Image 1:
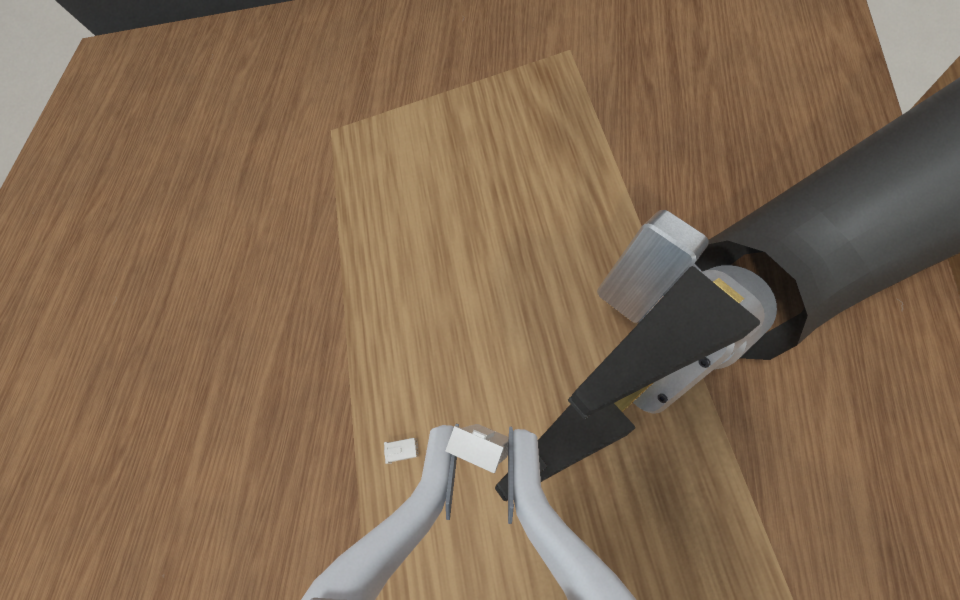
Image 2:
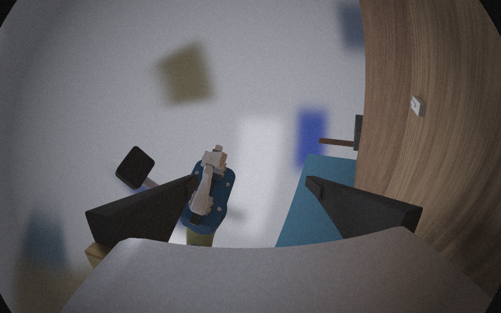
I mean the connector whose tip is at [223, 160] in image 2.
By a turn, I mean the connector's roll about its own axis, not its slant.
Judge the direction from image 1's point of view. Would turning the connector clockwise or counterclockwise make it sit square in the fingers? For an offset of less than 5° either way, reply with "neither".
counterclockwise
